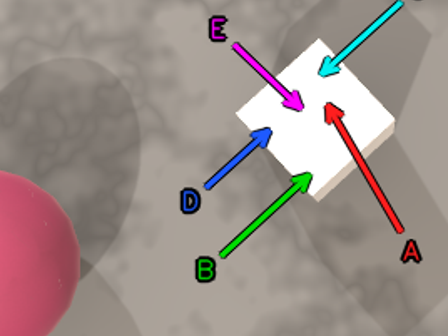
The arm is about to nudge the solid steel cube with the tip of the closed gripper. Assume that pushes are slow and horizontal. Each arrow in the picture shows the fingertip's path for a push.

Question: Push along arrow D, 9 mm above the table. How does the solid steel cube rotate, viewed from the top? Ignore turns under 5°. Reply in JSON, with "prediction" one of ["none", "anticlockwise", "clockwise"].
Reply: {"prediction": "clockwise"}
